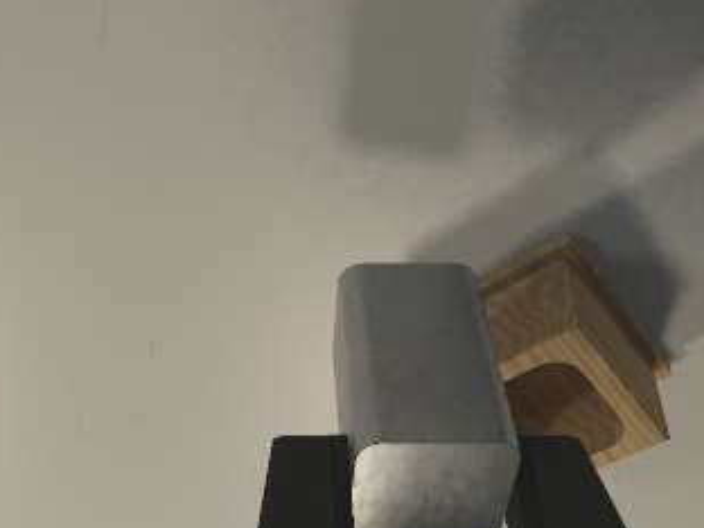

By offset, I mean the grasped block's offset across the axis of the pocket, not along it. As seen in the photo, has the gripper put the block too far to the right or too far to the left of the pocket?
It has put it too far to the left.
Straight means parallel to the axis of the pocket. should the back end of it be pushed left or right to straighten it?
left
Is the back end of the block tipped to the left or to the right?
right
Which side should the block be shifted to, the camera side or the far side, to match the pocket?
The far side, 25 mm.
